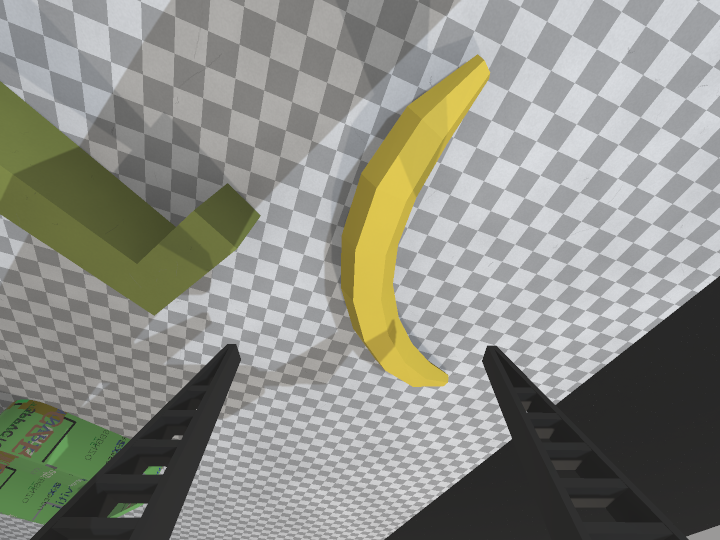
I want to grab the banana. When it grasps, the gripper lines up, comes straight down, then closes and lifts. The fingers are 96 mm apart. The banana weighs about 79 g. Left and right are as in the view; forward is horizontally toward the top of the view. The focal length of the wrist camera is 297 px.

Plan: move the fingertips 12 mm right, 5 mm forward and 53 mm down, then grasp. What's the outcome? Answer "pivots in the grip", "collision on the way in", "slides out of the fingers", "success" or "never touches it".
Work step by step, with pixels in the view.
Open fingertips: (293, 268) and (474, 269)
Their height above the table: 9 mm
Way in: clear.
The fingers overlap it by 15 mm from their tips.
Width at the pads: 28 mm
Once gripped, the pads press on it head-on.
Weight: about 79 g
Center of mass: (389, 283), 14 mm horizontally from the middle of where it's gripped
The pads can hold that.
Answer: success
